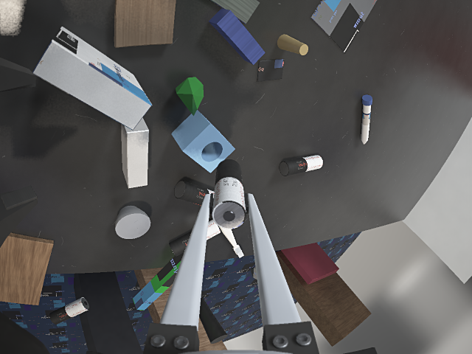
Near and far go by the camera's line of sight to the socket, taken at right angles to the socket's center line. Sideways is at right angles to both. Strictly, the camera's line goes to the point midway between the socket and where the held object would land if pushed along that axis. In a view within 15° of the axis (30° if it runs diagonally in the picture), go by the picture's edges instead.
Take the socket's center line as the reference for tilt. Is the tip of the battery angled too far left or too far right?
Too far right
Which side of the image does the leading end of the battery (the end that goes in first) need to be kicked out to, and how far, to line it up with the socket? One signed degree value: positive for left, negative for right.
14°
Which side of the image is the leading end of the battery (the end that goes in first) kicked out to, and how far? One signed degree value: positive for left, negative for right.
-14°
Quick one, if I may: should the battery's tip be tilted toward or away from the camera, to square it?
Toward
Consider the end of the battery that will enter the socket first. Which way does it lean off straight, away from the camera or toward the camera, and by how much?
Away from the camera, 30°
